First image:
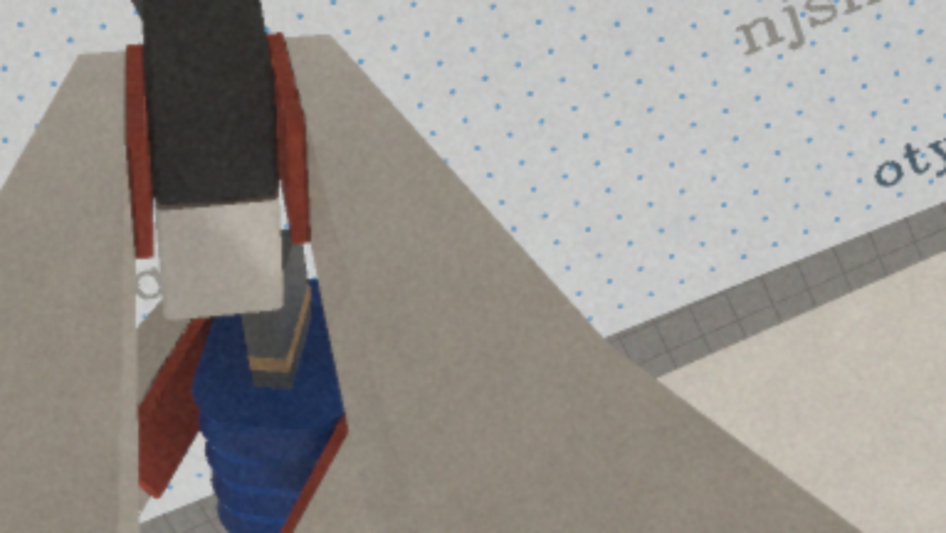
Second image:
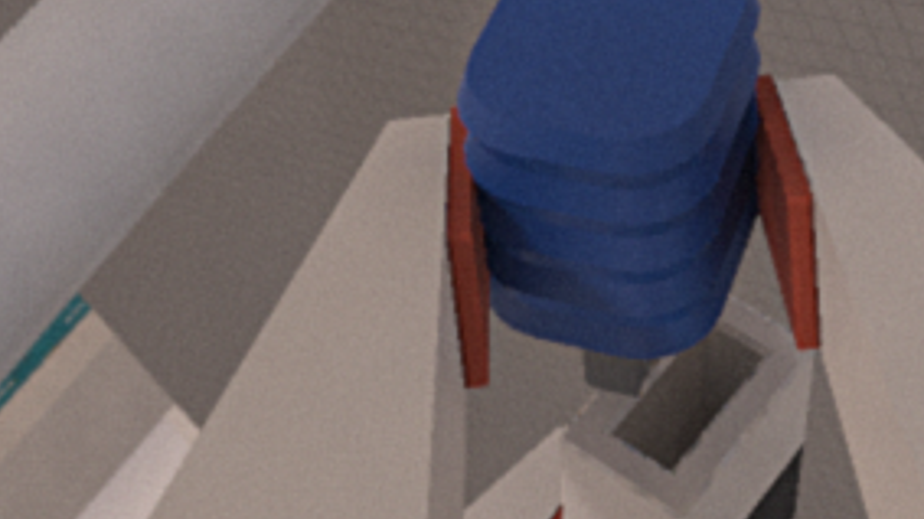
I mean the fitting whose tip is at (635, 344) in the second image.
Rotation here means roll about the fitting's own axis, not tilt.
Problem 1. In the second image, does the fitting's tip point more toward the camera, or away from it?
Away
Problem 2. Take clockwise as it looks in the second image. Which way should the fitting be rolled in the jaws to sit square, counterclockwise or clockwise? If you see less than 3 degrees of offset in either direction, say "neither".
Counterclockwise
